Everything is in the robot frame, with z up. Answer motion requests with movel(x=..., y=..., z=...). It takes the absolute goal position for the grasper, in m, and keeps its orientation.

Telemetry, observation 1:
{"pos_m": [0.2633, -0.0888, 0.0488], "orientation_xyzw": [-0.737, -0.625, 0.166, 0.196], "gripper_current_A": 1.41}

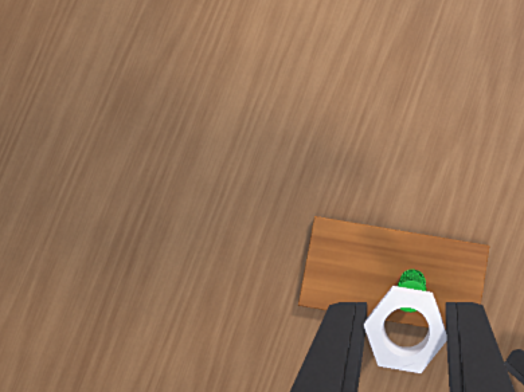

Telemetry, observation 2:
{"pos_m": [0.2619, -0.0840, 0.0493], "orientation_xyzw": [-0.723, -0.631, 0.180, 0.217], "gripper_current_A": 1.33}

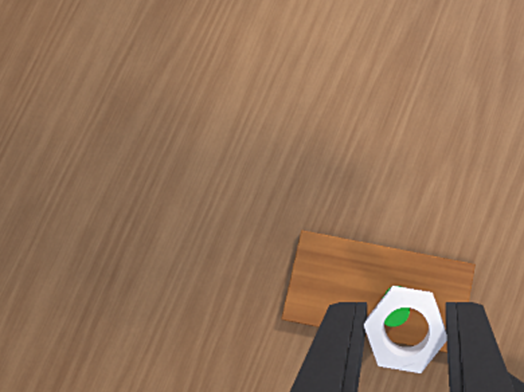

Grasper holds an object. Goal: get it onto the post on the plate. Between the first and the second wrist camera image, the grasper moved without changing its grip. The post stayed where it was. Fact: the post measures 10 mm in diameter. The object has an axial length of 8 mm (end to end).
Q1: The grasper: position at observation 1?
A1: [0.2633, -0.0888, 0.0488]

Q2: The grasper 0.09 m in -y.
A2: movel(x=0.2619, y=-0.1740, z=0.0493)
